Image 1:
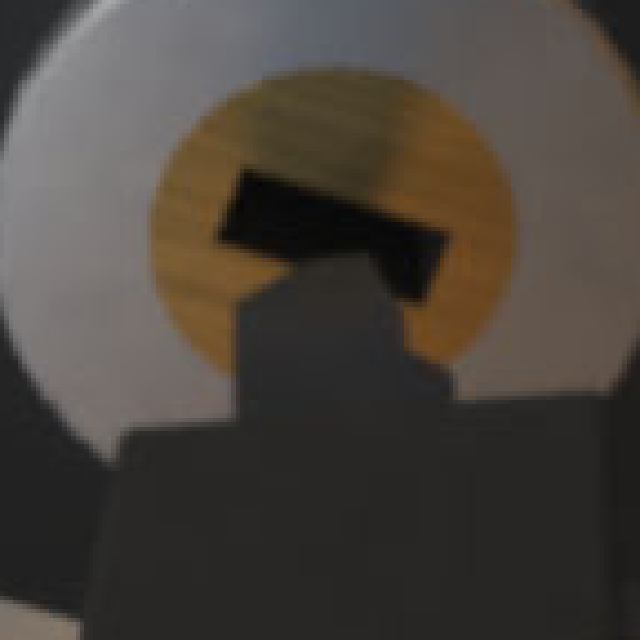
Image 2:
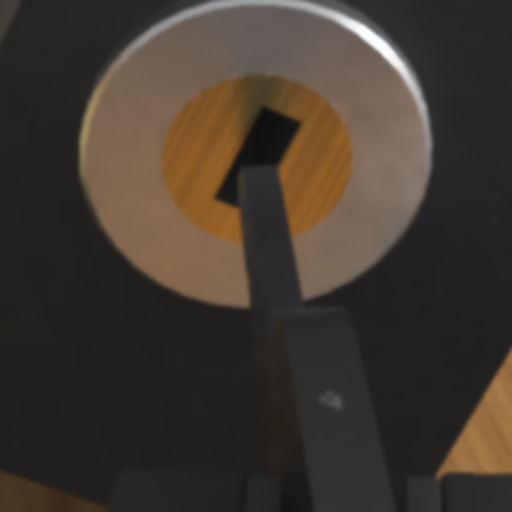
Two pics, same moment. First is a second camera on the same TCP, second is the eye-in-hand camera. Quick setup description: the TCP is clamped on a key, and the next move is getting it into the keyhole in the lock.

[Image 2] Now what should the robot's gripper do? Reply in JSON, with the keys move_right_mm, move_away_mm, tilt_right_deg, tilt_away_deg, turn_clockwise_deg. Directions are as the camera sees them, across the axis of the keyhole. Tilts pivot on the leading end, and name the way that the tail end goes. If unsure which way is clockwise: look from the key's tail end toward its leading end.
{"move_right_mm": 0.2, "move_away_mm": -0.3, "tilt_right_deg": -5, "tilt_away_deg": -2, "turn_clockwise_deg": 25}
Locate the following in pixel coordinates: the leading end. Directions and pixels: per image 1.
(341, 288)
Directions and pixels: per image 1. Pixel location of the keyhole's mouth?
(333, 237)
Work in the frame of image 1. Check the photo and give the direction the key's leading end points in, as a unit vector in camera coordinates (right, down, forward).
[-0.11, -0.16, 0.98]
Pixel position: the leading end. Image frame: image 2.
(255, 190)
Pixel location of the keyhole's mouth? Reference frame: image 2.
(257, 160)
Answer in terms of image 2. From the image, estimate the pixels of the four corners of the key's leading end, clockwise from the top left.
(238, 177), (272, 175), (272, 202), (238, 204)
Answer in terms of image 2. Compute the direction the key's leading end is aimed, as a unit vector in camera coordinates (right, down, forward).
[-0.19, -0.38, 0.90]
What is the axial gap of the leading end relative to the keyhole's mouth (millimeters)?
3.7
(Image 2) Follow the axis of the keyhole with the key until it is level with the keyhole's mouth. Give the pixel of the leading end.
(255, 164)
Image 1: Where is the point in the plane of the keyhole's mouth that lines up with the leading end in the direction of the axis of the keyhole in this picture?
(341, 240)
